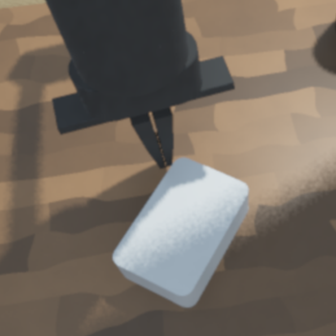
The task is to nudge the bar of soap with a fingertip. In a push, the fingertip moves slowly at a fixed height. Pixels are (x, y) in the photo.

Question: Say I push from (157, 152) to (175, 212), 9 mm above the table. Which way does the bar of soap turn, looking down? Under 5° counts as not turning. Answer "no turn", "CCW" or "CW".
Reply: CW
